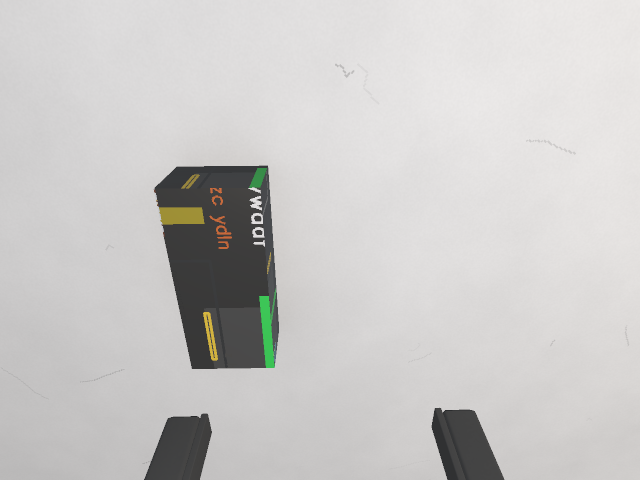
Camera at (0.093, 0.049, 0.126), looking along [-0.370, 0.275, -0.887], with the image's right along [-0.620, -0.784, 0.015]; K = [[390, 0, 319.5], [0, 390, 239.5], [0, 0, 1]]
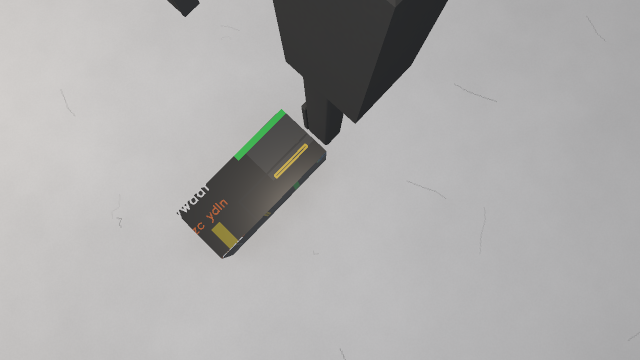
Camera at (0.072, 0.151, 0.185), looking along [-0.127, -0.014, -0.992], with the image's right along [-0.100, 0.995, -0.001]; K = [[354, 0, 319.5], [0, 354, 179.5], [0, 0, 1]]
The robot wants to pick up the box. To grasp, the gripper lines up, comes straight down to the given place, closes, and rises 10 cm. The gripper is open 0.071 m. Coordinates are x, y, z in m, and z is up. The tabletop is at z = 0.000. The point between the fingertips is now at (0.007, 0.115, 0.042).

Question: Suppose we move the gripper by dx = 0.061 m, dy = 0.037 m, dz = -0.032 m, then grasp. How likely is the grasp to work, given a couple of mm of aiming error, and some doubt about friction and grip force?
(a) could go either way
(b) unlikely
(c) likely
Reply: b

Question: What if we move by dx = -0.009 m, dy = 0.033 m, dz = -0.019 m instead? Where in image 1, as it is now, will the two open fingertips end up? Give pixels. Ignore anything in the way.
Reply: (179, 427) and (359, 422)
